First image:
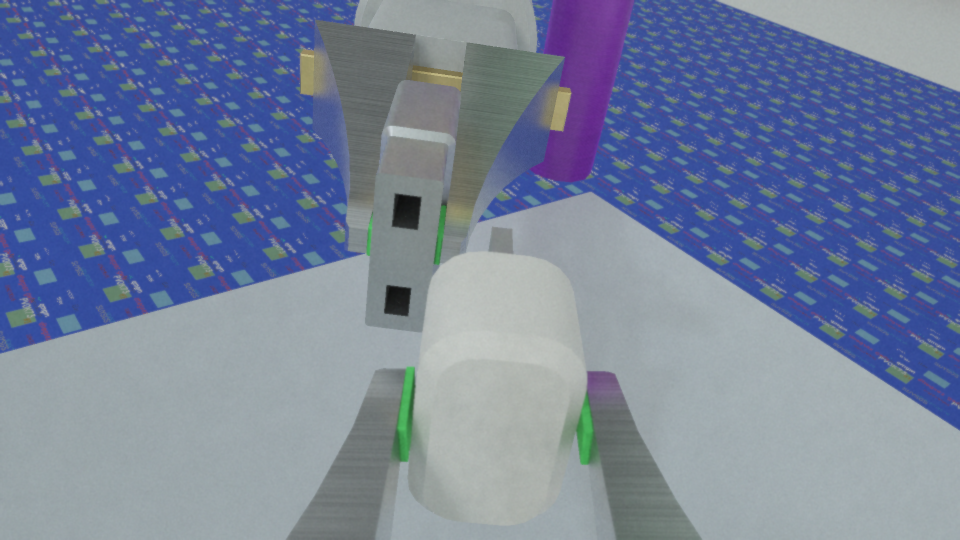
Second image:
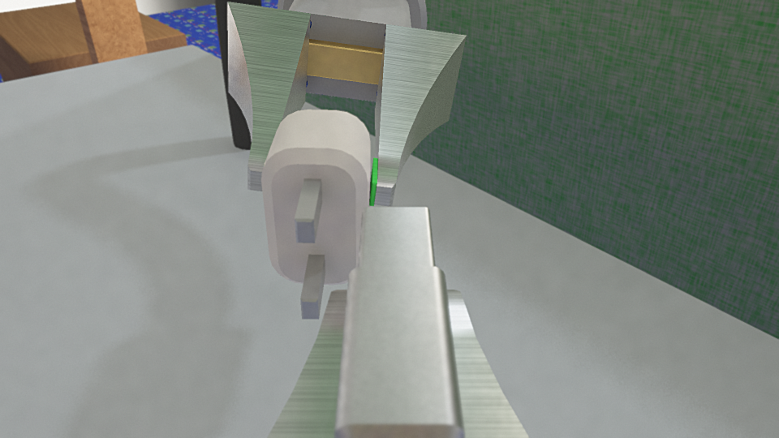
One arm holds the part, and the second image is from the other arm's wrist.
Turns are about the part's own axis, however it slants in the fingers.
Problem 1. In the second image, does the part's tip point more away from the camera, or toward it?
Toward

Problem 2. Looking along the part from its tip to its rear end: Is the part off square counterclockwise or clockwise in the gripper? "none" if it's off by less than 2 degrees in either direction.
Counterclockwise

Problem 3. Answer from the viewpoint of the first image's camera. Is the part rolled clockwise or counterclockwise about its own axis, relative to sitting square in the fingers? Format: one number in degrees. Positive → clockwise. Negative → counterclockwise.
6

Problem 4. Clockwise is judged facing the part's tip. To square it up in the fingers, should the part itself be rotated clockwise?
Yes
